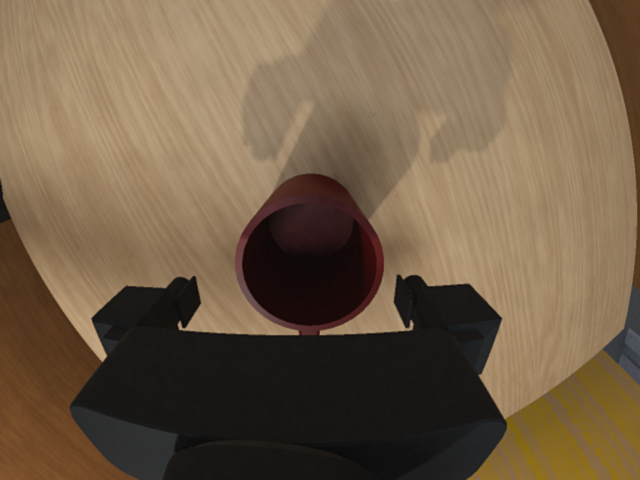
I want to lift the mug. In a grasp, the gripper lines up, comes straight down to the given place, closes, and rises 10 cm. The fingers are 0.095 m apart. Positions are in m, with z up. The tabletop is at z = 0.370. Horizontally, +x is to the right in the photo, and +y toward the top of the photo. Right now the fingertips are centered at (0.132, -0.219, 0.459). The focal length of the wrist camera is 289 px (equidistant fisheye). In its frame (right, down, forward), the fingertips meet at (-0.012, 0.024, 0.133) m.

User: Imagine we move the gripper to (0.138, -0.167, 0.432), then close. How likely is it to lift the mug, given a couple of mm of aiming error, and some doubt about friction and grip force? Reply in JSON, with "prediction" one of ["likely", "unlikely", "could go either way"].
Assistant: {"prediction": "unlikely"}

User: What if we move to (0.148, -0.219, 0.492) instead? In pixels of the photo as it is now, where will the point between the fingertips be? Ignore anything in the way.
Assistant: (330, 334)

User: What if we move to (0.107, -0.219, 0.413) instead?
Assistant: (258, 254)

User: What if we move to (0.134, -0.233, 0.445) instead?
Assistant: (300, 301)

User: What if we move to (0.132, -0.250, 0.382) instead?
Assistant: (302, 276)

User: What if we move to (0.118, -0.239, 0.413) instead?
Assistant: (277, 282)

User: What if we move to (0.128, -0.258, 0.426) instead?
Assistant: (293, 318)

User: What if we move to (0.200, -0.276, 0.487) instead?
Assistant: (427, 404)

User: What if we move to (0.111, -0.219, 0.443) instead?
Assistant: (254, 275)
